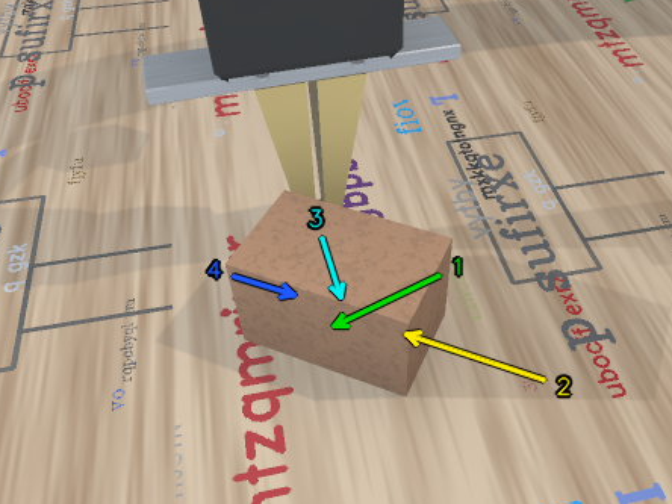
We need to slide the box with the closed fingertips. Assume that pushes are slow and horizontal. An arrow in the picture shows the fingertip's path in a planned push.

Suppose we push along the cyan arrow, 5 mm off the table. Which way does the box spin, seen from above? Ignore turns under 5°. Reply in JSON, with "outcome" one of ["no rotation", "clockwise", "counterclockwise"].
{"outcome": "counterclockwise"}
